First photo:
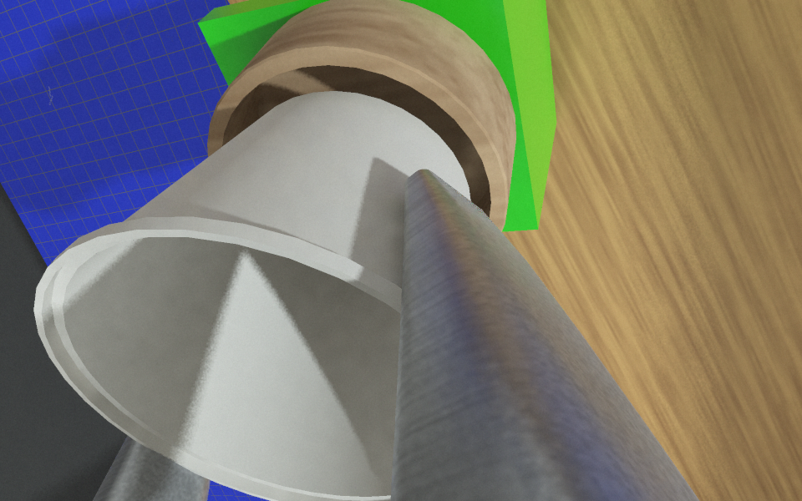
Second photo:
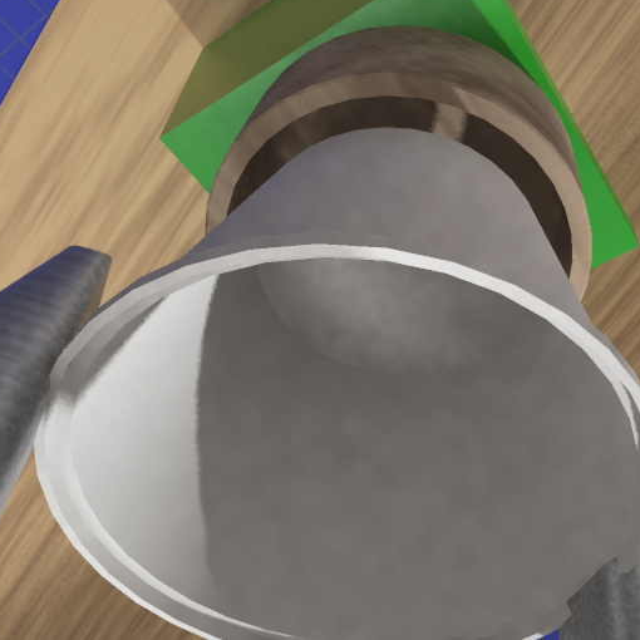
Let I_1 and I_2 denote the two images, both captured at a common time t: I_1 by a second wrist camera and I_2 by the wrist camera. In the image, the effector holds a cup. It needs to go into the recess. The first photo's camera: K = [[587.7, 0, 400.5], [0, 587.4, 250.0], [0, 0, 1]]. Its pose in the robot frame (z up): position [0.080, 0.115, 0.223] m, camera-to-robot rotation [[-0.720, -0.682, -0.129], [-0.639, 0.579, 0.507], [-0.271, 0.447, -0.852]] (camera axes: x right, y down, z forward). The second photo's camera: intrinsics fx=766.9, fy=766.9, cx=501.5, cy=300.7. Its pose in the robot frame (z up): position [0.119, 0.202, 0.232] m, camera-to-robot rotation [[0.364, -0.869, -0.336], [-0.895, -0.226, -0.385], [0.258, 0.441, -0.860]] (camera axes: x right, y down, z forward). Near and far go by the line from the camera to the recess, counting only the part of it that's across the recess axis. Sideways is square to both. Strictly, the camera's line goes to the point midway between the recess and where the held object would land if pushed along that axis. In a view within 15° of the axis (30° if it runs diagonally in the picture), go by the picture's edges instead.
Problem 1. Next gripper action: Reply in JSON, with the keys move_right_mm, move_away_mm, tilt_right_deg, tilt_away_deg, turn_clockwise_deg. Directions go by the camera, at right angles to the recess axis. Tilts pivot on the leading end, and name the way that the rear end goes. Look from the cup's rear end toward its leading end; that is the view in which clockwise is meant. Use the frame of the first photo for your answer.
{"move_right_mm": -0.5, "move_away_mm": -0.4, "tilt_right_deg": 0, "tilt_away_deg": 0, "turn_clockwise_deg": 0}
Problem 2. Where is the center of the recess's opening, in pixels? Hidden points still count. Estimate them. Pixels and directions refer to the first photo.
[352, 195]
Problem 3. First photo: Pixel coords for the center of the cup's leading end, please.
[354, 198]
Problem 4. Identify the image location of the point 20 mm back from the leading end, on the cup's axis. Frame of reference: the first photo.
[322, 271]
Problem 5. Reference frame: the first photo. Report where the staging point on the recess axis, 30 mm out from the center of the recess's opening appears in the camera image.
[301, 313]
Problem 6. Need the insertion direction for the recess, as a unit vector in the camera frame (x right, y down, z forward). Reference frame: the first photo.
[0.21, -0.67, 0.71]
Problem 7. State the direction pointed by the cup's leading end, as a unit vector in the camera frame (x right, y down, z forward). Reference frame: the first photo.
[0.21, -0.67, 0.71]
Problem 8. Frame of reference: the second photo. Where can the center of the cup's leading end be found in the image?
[398, 265]
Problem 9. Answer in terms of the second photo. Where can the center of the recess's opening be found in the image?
[401, 262]
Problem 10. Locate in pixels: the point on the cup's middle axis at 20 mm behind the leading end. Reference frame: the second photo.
[385, 347]
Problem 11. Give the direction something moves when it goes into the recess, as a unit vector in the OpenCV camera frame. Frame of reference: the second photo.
[-0.02, -0.58, 0.82]
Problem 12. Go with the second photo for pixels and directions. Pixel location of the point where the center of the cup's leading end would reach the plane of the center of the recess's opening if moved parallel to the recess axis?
[398, 264]
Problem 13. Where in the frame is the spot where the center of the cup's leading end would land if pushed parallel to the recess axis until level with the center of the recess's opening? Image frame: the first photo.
[354, 197]
